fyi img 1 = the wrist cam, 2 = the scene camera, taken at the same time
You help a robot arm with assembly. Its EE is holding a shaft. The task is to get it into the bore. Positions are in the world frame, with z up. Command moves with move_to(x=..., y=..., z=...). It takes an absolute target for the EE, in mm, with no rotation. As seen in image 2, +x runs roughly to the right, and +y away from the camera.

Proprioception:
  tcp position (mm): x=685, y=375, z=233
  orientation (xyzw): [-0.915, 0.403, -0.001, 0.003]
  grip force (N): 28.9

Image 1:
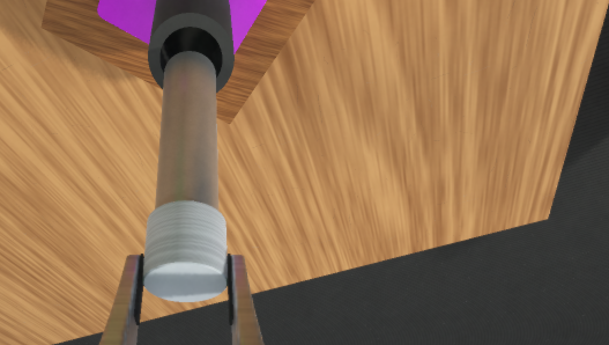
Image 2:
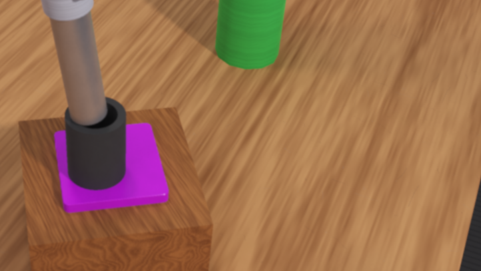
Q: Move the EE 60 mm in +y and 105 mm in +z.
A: move_to(x=685, y=435, z=338)
